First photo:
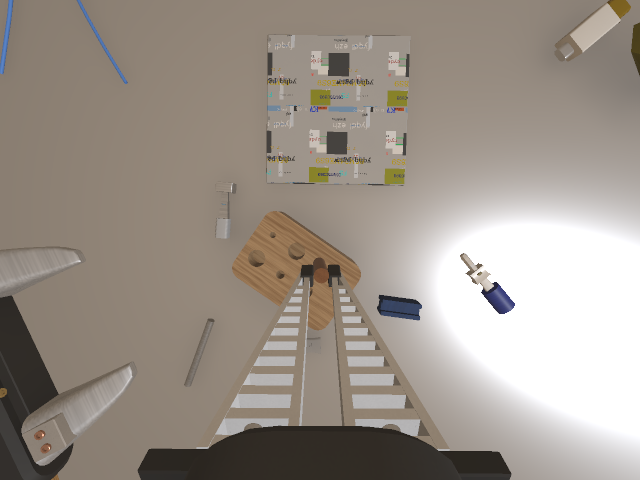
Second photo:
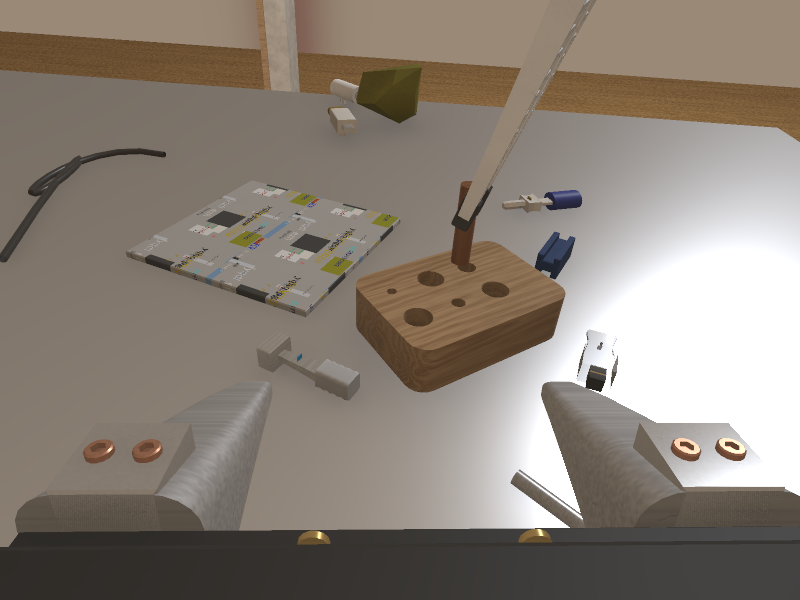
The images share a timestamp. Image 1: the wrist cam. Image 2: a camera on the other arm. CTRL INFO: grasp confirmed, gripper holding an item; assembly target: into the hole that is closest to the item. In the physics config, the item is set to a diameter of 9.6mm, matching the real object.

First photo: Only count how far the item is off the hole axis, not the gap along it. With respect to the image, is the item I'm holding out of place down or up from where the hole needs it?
up
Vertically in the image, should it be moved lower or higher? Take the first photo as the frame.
Lower
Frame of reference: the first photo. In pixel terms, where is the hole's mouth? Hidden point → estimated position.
(320, 267)
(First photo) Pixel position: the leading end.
(319, 263)
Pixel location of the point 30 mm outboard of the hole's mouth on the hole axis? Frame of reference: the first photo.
(320, 276)
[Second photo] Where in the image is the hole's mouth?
(466, 267)
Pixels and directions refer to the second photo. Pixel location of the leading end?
(459, 261)
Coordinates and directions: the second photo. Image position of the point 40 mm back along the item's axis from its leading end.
(470, 187)
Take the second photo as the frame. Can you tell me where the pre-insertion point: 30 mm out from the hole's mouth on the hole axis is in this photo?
(474, 214)
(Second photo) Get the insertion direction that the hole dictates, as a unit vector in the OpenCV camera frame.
[-0.05, 0.81, 0.59]
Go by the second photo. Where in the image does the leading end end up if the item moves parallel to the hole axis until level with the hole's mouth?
(459, 266)
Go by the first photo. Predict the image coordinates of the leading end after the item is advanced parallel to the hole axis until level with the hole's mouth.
(319, 262)
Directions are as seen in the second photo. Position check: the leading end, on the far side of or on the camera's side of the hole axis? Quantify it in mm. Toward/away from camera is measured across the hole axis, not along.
far side, 0.1 mm
